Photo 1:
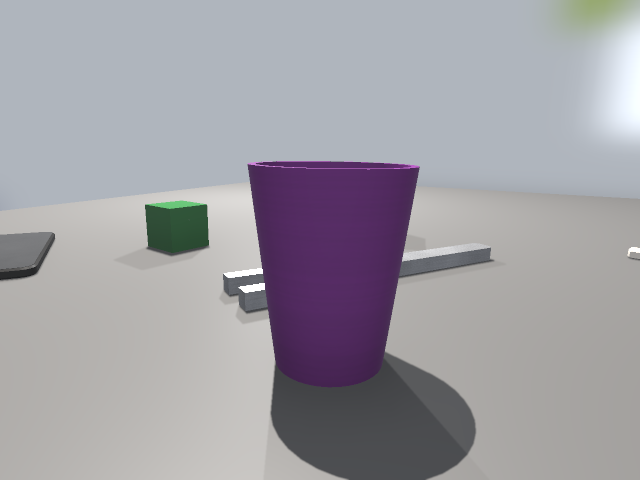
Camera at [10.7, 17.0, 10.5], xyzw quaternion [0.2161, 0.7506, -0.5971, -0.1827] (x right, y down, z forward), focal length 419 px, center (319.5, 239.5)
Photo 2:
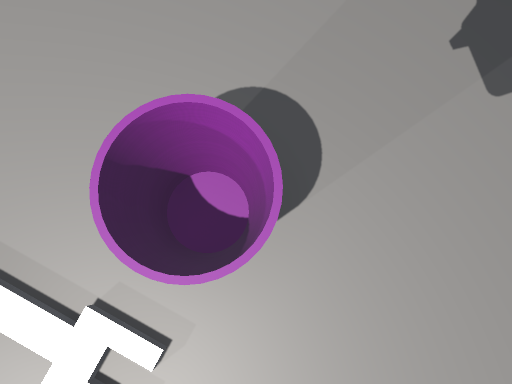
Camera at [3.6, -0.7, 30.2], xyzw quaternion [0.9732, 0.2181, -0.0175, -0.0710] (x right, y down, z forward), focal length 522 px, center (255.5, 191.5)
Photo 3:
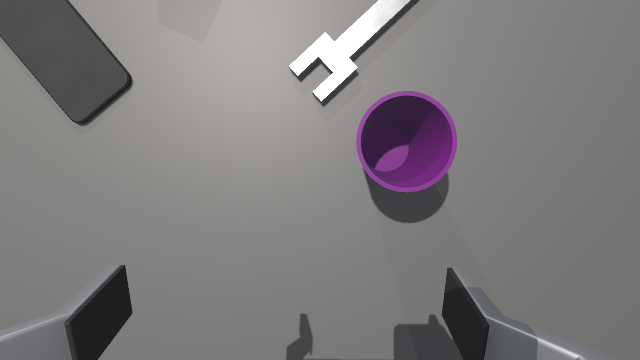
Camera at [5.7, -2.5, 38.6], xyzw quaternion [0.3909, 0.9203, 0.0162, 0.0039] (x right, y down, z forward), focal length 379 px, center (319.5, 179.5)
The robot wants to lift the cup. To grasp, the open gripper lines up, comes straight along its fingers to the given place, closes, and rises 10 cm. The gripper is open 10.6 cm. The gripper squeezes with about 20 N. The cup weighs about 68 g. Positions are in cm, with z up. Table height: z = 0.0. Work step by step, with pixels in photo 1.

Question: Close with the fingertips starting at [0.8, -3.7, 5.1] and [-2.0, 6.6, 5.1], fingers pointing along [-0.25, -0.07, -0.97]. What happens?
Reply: Open fingertips: [265, 243] and [444, 287]
Their height above the table: 5.1 cm
Way in: clear.
The fingers overlap it by 4.9 cm from their tips.
Width at the pads: 7.3 cm
Once gripped, the pads press on it about 5° from head-on.
Weight: about 68 g
Center of mass: [330, 270]
The pads can hold that.
Answer: It's held firmly, and lifts cleanly.
